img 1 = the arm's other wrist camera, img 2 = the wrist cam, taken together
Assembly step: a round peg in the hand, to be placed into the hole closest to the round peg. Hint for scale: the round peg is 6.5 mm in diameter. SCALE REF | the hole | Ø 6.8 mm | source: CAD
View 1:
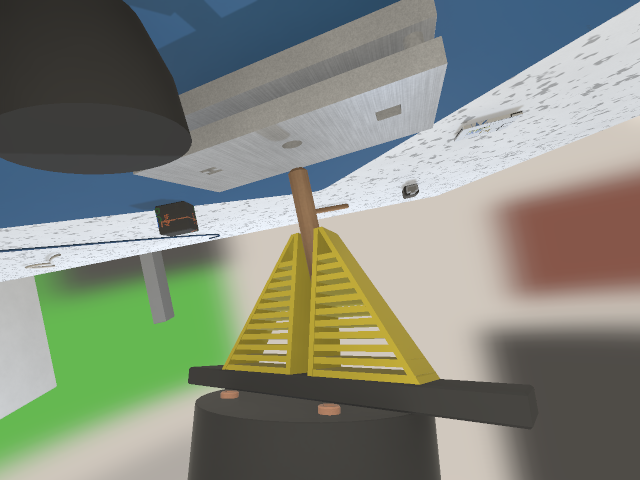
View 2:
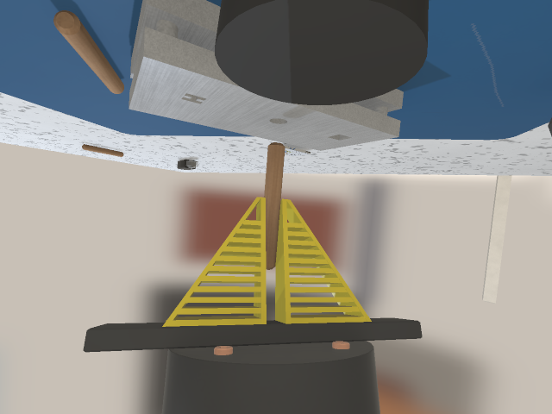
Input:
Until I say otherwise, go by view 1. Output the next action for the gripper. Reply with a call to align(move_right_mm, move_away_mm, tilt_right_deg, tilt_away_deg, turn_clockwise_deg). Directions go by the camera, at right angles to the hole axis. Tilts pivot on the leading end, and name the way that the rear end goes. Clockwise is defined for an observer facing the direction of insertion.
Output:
align(0.1, 0.1, 0, 0, 0)
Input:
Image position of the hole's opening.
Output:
[292, 144]
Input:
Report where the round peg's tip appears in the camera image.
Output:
[297, 169]
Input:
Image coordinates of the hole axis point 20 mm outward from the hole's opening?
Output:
[304, 203]
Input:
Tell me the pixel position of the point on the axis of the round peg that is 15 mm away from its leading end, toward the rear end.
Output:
[306, 213]
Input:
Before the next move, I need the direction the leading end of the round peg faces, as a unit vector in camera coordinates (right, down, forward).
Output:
[-0.21, -0.98, 0.00]
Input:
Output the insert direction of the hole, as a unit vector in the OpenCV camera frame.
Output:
[-0.21, -0.98, 0.00]
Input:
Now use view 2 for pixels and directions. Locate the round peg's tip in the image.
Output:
[276, 143]
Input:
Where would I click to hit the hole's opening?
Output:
[278, 121]
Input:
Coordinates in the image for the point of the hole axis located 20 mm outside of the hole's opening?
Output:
[274, 174]
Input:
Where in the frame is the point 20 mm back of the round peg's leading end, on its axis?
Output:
[272, 196]
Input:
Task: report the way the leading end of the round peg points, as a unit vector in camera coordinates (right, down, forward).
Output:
[0.08, -1.00, -0.05]
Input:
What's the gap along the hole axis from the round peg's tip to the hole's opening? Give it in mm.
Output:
8.4 mm
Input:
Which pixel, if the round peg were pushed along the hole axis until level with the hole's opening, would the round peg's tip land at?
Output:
[278, 121]
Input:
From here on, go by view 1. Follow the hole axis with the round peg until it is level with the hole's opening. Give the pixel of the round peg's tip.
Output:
[291, 144]
